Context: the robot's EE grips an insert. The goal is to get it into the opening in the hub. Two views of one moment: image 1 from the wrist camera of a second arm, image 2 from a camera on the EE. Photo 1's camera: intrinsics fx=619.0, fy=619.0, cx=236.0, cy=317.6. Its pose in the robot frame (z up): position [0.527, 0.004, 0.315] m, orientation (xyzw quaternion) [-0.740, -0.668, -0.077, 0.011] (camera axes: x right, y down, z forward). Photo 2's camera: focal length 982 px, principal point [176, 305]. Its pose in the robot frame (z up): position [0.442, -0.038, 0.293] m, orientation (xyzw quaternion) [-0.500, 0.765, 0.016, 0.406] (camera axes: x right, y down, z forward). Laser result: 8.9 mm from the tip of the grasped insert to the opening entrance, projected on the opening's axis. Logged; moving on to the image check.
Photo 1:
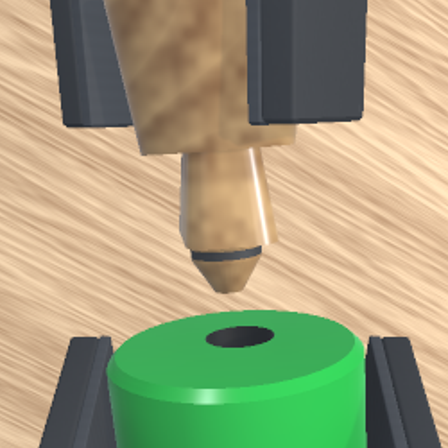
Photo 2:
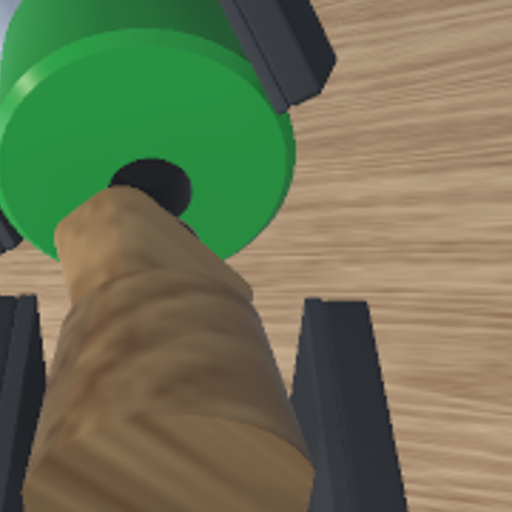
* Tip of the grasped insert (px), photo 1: [229, 289]
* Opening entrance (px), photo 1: [239, 336]
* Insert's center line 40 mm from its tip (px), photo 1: [209, 37]
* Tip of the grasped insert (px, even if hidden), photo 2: [154, 222]
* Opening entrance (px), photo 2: [150, 193]
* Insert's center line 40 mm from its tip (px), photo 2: [168, 456]
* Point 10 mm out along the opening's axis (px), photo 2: [152, 237]
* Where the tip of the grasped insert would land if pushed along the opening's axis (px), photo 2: [152, 183]
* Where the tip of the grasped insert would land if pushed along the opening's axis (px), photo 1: [232, 339]

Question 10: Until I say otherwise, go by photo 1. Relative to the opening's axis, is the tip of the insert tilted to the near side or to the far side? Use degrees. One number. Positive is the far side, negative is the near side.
0.0

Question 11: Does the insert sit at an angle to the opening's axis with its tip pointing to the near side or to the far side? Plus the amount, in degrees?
0.0 degrees

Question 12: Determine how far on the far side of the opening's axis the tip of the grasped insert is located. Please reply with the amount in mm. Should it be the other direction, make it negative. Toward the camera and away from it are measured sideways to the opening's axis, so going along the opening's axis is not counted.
-1.3

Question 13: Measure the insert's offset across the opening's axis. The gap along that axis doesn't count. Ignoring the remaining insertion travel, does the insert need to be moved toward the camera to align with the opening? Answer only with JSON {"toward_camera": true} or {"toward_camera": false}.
{"toward_camera": false}
